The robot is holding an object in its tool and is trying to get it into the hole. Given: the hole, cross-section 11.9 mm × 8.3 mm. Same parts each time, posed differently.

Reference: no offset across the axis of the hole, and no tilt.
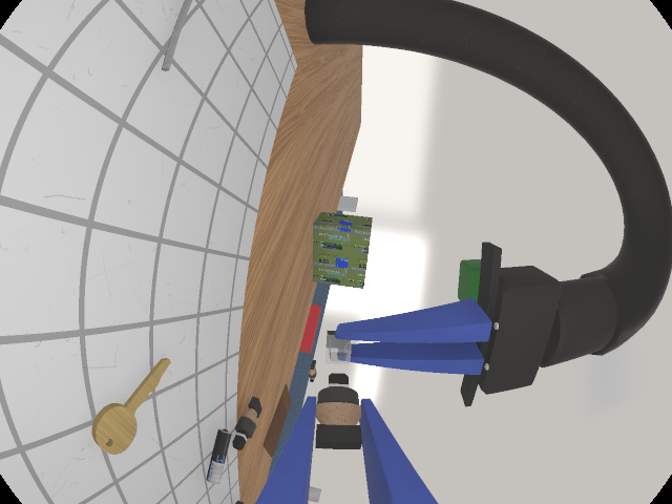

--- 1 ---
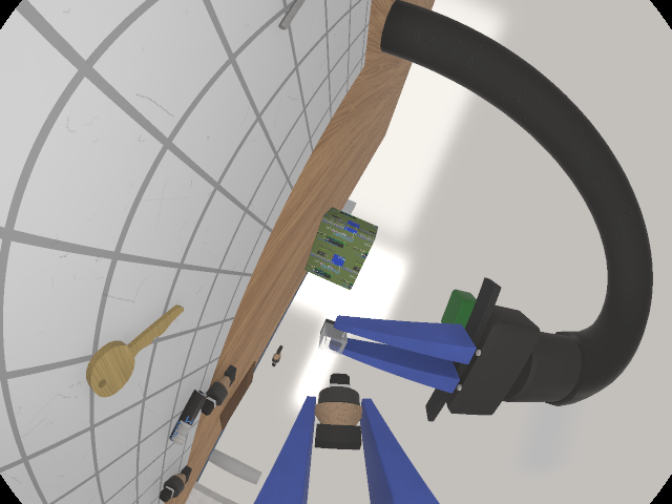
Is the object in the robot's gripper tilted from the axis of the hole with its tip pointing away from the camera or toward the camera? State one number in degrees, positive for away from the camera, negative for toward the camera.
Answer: 1

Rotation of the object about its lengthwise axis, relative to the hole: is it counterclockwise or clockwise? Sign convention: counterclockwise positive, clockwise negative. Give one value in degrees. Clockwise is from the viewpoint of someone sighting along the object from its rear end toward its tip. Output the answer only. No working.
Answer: 17
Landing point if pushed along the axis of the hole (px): x=339, y=348

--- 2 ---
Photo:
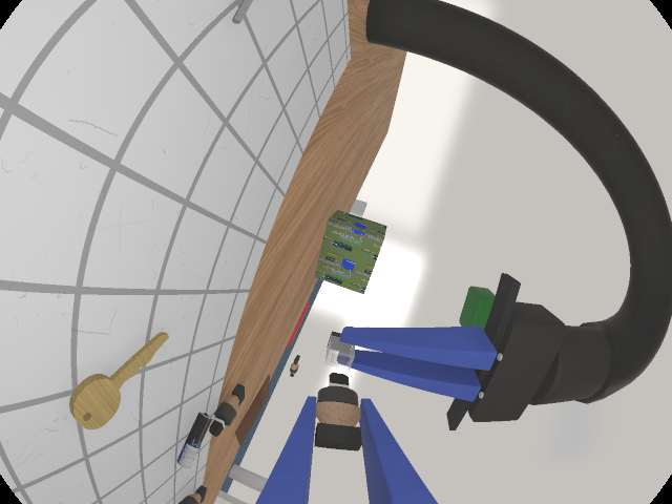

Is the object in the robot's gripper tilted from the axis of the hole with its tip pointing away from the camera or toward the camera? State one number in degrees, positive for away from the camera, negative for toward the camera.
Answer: 0

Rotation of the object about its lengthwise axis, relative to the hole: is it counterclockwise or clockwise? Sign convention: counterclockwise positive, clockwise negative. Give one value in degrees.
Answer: 3
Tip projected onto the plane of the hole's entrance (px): x=338, y=362

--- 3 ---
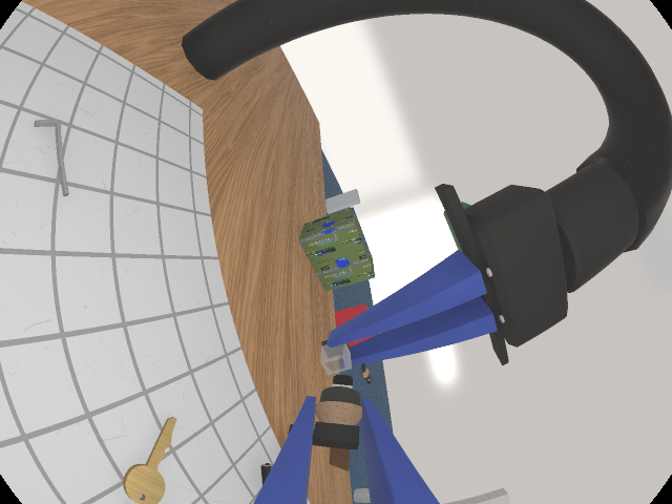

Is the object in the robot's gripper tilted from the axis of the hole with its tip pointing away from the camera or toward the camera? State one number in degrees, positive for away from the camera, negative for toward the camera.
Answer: 3

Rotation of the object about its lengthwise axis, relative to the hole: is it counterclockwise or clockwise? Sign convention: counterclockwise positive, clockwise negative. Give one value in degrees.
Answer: -25
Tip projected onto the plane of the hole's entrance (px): x=342, y=366

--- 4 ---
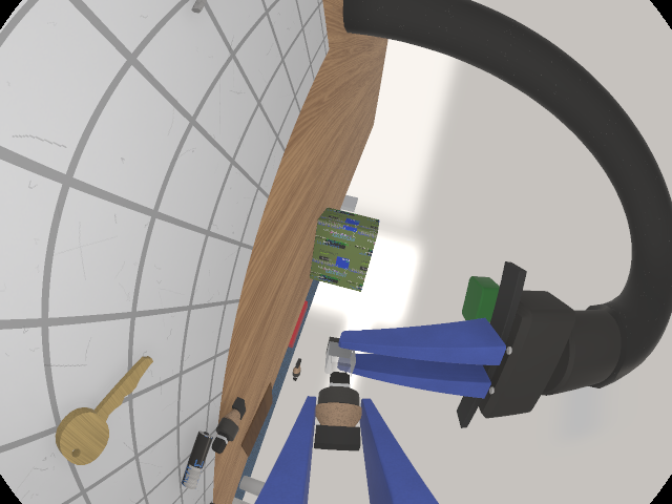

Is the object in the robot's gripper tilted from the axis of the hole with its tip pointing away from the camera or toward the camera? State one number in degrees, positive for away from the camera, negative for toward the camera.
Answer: -2

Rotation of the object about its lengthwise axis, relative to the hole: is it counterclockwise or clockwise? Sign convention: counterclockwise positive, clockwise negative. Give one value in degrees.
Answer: 7
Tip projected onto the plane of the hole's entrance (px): x=339, y=371

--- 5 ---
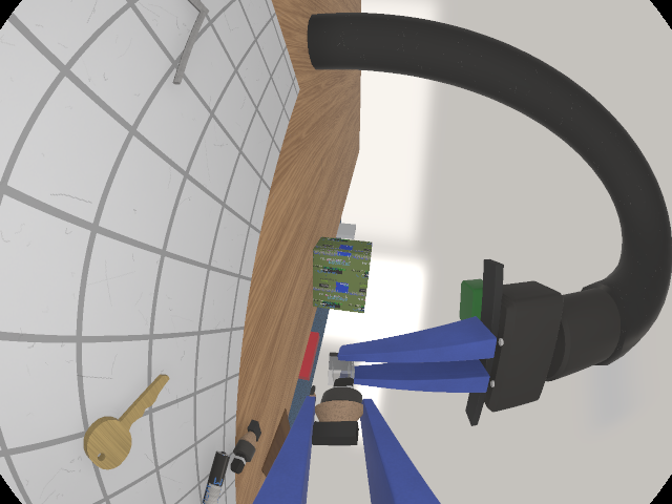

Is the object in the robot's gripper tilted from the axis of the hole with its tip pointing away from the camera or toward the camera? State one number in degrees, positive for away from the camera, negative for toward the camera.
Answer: 3

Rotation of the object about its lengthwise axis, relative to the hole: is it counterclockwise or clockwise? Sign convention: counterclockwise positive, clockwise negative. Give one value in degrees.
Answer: 13
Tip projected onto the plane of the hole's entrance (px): x=344, y=372

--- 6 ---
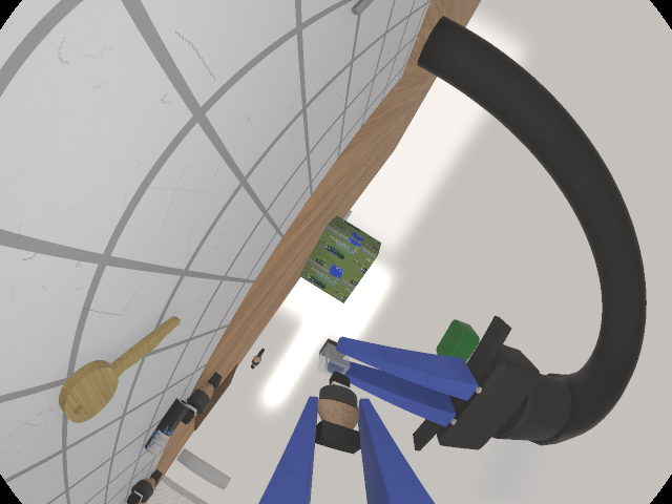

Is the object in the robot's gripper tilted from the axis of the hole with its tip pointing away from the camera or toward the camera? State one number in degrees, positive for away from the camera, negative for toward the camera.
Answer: -2

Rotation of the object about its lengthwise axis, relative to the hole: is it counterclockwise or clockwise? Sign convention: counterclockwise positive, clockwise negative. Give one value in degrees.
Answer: -2
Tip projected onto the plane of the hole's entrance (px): x=338, y=363

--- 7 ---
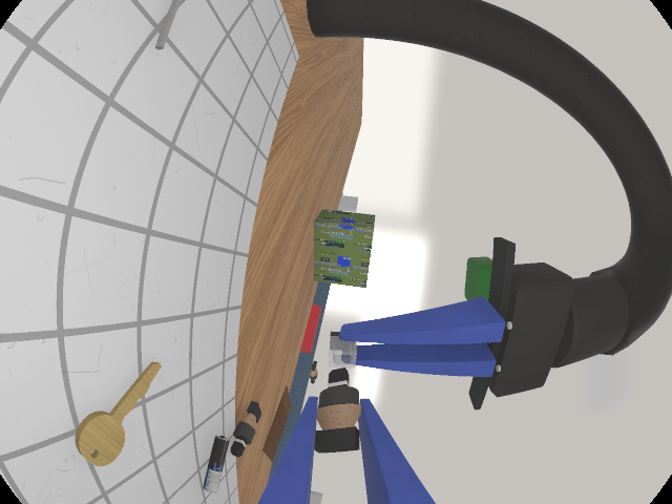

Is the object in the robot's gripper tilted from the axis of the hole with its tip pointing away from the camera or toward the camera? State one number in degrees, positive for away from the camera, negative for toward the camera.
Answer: -11

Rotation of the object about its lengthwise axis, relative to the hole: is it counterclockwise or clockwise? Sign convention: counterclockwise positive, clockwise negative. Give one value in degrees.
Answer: 25
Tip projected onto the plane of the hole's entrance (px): x=339, y=360
